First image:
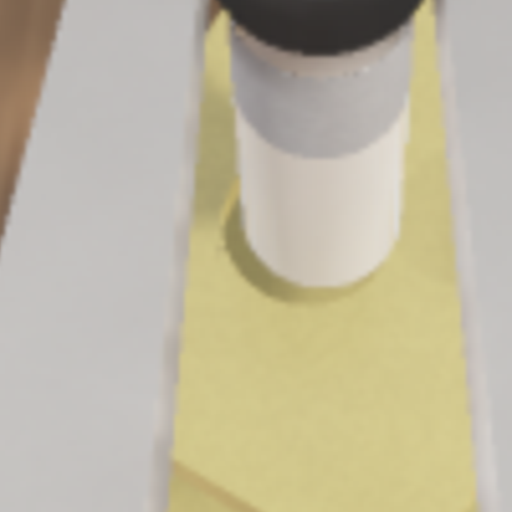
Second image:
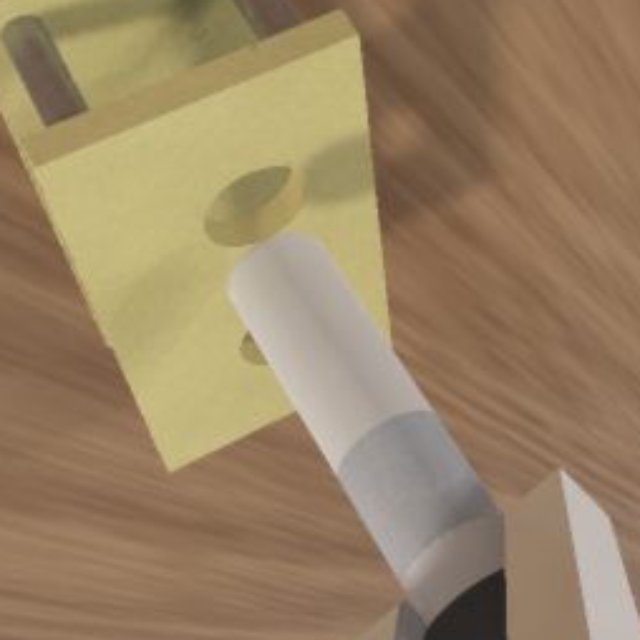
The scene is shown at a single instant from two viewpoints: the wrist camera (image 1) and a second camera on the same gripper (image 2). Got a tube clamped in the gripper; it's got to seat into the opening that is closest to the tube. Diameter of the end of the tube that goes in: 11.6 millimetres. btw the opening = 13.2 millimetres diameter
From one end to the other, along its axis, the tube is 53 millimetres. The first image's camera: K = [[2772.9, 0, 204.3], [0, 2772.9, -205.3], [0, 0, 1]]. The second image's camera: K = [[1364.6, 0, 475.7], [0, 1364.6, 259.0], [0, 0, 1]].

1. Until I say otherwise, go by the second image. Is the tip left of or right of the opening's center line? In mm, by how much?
1.8 mm left

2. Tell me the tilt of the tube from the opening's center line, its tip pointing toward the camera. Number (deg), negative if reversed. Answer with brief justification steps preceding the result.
Tip at [273, 266]
30 mm back along its center line: [407, 477]
If it were straight, that would be at [400, 484]
The difference has a component of 2.2 px toward the camera
At about 3.9 px/mm, that's 2.2 / 3.9 = 0.6 mm
Its tail end leans asin(0.6 / 30) = 1° that way, so its tip points away from the camera
=> -1

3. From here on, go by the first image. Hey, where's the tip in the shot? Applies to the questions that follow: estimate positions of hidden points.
[321, 216]

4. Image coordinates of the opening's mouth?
[307, 224]

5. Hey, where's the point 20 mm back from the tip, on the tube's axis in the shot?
[321, 112]

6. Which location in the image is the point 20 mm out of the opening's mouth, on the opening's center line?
[314, 123]

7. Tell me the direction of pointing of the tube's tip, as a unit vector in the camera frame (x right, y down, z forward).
[0.04, 0.48, 0.87]

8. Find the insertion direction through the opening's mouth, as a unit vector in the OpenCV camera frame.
[0.00, 0.49, 0.87]

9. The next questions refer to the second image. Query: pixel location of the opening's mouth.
[256, 207]

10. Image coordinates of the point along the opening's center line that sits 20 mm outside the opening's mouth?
[334, 337]

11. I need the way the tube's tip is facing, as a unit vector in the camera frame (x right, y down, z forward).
[-0.52, -0.70, 0.49]

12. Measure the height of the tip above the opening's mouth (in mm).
9.7

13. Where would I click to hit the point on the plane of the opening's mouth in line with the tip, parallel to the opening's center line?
[236, 203]

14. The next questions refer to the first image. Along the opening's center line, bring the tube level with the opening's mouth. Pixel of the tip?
[317, 261]

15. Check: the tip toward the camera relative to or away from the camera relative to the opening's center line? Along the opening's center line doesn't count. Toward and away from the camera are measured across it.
toward

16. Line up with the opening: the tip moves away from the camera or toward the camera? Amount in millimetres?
3.0 mm away
